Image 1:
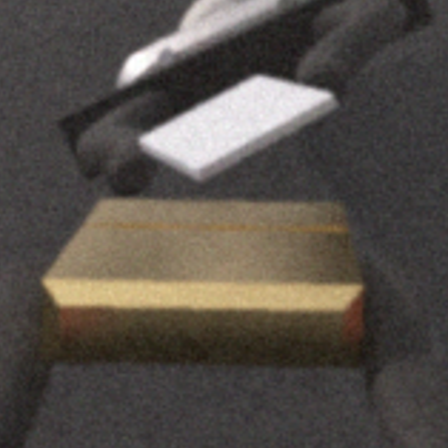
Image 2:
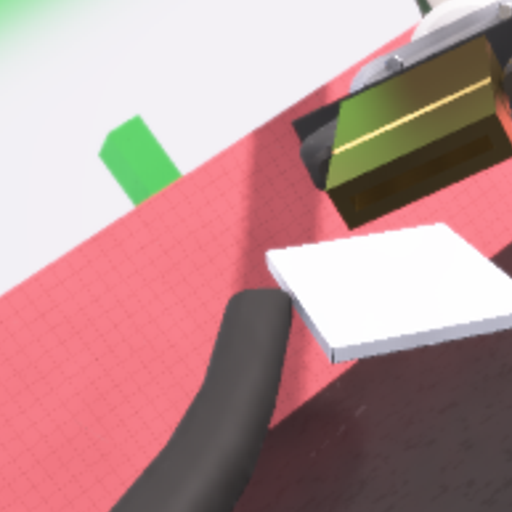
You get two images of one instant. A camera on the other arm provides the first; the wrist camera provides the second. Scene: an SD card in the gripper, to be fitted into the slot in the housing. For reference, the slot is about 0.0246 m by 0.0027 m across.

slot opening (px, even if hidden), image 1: (221, 233)
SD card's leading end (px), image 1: (268, 137)
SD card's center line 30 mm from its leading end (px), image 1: (204, 114)
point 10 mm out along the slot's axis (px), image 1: (224, 216)
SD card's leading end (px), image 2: (357, 244)
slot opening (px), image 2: (421, 173)
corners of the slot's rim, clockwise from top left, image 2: (348, 197), (487, 134), (494, 148), (356, 211)
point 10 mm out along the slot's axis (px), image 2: (420, 201)
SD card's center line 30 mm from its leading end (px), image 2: (434, 327)
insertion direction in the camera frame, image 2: [-0.05, -0.46, 0.89]
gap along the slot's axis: 31.6 mm
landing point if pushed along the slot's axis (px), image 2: (368, 148)
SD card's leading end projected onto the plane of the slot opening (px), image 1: (265, 174)
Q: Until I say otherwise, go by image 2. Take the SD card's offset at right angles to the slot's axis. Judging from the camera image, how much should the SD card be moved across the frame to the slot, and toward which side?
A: 8.5 mm toward the right
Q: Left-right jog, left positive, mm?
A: -8.5 mm
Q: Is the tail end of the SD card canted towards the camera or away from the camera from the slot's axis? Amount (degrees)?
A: towards, 11.2 deg
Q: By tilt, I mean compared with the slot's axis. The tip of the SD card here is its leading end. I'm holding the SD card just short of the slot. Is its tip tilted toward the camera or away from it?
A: Away from the camera.
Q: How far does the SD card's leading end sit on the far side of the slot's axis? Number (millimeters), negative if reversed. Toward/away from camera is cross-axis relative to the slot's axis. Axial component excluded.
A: -3.7
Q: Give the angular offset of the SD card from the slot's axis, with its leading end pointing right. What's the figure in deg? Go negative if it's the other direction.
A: -18.8
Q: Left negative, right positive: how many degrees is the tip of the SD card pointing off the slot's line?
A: -18.8°
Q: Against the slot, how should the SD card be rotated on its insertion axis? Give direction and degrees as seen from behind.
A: Anticlockwise 25.5°
